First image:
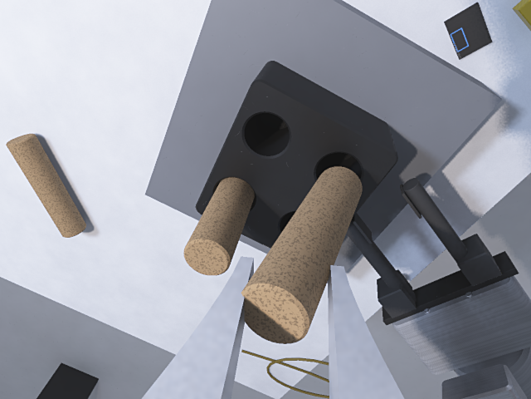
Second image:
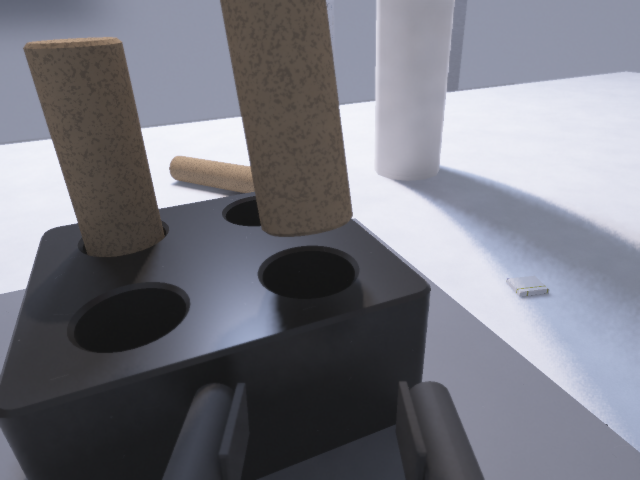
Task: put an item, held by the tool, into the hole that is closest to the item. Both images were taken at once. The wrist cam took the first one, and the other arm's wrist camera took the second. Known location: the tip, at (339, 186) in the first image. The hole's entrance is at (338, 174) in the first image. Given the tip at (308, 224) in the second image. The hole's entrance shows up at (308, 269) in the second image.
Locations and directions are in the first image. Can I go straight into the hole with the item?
No. Tilt the item's rear end 12 degrees right and 6 degrees away from the camera, pivoting on its tip. Move the item 0.08 cm left. Then push it straight in.

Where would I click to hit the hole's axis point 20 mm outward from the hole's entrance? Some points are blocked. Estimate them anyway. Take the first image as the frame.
(338, 189)

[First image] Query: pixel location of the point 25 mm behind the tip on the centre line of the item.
(330, 203)

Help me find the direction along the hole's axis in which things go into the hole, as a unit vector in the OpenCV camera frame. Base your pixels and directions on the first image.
[0.17, -0.54, 0.83]

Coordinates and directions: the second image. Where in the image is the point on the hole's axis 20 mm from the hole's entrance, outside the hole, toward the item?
(305, 214)

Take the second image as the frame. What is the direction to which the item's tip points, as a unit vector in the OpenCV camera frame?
[0.14, 0.95, 0.26]

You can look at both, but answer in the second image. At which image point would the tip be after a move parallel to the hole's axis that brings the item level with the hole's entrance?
(310, 270)

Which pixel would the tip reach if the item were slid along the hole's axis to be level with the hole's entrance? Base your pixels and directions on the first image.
(339, 174)

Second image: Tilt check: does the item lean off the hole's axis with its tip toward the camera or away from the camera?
toward

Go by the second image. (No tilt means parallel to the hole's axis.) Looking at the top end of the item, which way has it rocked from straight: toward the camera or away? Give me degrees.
Away from the camera, 12°
